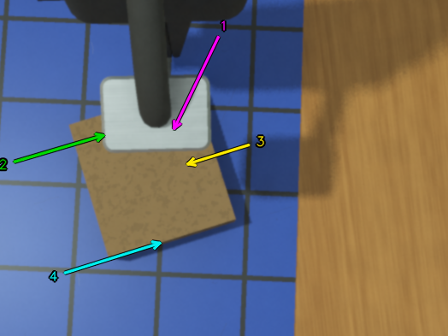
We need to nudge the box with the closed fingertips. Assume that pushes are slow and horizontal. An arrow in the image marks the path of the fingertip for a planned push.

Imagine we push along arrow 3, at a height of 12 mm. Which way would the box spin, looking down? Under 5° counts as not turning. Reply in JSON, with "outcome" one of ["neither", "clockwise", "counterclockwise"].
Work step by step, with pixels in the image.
The push goes from [248, 145] to [187, 163].
In the image, it goes mostly left.
The center of mass is at [153, 174].
The push's line passes through the center of mass.
Pushing left, through the center of mass, slides it with almost no turn.
Answer: {"outcome": "neither"}
